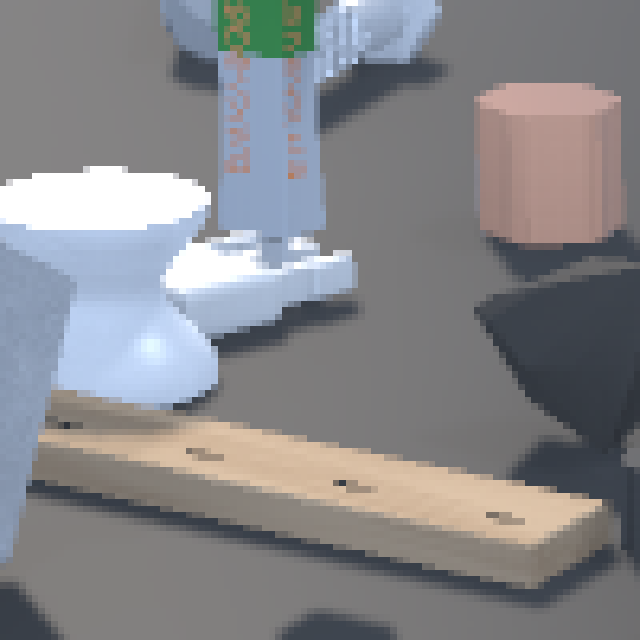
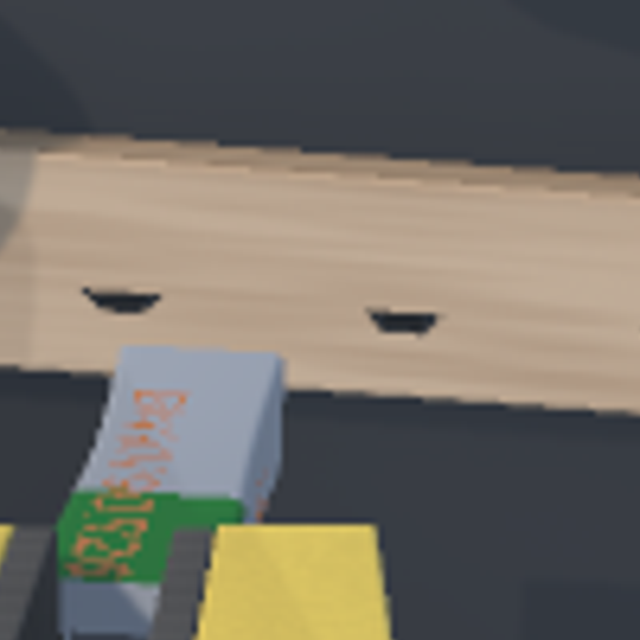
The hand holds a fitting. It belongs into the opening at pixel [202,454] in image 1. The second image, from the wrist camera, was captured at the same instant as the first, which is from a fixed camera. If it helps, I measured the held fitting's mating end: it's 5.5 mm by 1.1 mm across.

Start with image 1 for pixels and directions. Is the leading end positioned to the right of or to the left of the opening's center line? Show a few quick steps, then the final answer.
Leading end at (273, 260), opening at (202, 454)
Gap along the axis ≈ 29.5 mm
Pushed straight in, it lands at (283, 456)
Its miss has a component of 80.7 px to the right
Scale that way ≈ 6.84 px/mm
Offset = 80.7 / 6.84 = 11.8 mm
=> right
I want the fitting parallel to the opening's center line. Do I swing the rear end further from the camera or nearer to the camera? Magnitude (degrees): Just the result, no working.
3° nearer
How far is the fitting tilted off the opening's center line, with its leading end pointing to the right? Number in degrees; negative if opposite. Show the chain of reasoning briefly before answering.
Leading end at (273, 260)
30 mm back along its center line: (266, 47)
If it were straight, that would be at (261, 49)
The difference has a component of 5.1 px to the right
At about 7.19 px/mm, that's 5.1 / 7.19 = 0.7 mm
Its rear end leans asin(0.7 / 30) = 1° that way, so its leading end points to the left
=> -1
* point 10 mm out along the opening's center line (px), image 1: (198, 389)
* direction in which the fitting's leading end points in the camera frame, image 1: [-0.04, 0.90, 0.43]
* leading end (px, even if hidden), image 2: (206, 388)
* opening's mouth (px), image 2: (122, 302)
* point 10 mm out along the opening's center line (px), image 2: (106, 345)
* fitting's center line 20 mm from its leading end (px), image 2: (175, 494)
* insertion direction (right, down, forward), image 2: [0.00, -0.30, 0.95]
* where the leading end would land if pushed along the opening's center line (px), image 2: (238, 254)
